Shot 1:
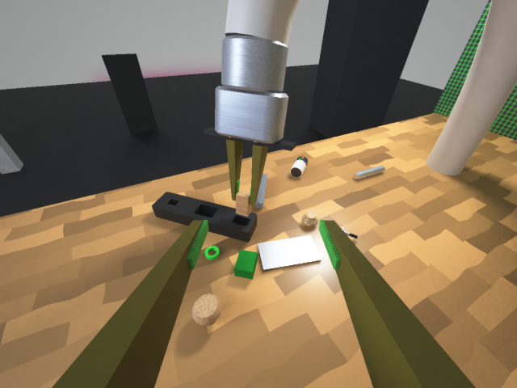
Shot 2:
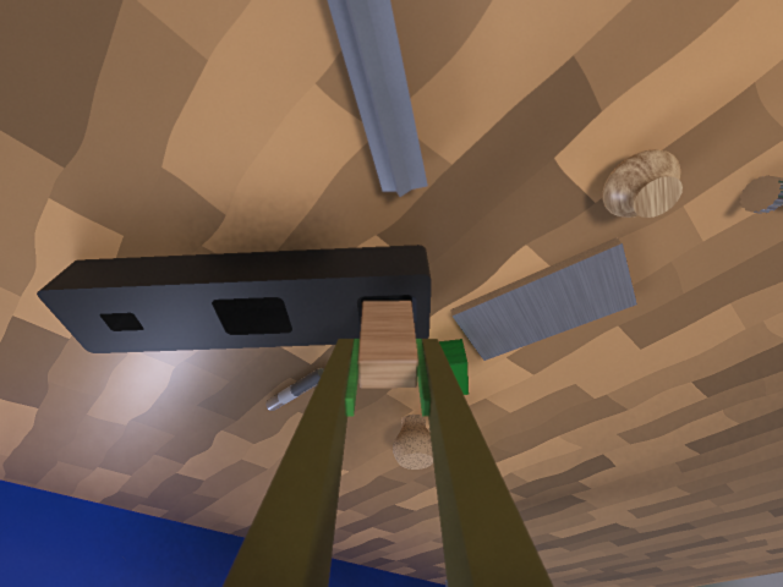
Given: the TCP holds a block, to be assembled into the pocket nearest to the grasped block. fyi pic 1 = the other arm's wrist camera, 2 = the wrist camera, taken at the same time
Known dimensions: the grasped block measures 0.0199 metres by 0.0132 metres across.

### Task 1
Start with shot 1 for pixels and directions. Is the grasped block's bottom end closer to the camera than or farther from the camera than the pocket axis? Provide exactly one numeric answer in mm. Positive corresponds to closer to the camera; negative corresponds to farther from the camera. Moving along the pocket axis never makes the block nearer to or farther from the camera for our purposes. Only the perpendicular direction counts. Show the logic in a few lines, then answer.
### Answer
Shot 1: tip at [243, 212], pocket at [241, 219]
Shot 2: tip at [387, 313], pocket at [387, 311]
Let g be the gap along the axis, d the offset away from shot 1's camera, and s the offset to the right in shot 1
s ≈ 3.2 mm
In shot 1 it looks 10.6 mm out along the axis: 0.68 g + 0.73 d = 10.6
In shot 2 it looks 0.6 mm out along the axis: 0.68 g - 0.65 d - 0.32 s = 0.6
Solving: g = 8.6 mm, d = 6.5 mm
=> -6.5

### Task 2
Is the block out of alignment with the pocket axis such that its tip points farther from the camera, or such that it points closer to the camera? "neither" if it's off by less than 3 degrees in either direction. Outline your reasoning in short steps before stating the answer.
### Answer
If it were straight, the block would be seen about 45° from end-on
It's seen about 51° from end-on
Its tail end leans 51 - 45 = 6° farther from the camera, so its tip points closer to the camera
=> Closer
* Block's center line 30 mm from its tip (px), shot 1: [243, 197]
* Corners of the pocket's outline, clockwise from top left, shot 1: [236, 214], [250, 218], [246, 225], [232, 221]
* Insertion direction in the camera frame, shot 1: [-0.03, 0.78, 0.63]
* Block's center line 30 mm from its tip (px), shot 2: [388, 364]
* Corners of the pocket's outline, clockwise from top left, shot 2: [360, 299], [412, 297], [412, 323], [363, 325]
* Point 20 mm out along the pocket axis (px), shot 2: [387, 345]
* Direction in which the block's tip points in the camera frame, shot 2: [-0.01, -0.54, 0.84]
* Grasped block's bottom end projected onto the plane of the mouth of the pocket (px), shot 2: [387, 299]
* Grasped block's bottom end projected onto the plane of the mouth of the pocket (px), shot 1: [243, 216]
